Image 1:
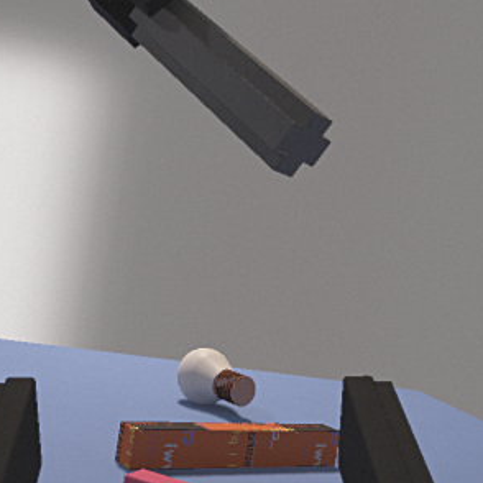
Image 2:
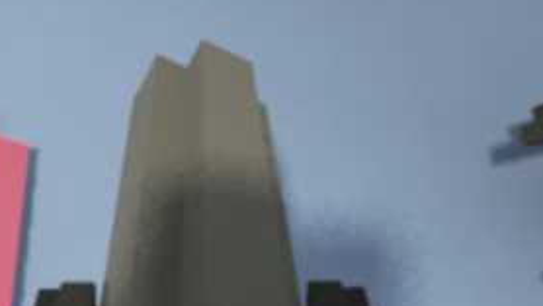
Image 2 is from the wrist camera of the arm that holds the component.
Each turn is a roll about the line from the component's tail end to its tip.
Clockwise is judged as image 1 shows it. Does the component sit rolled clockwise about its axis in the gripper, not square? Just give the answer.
No

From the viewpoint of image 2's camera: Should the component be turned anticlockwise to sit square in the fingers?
Yes
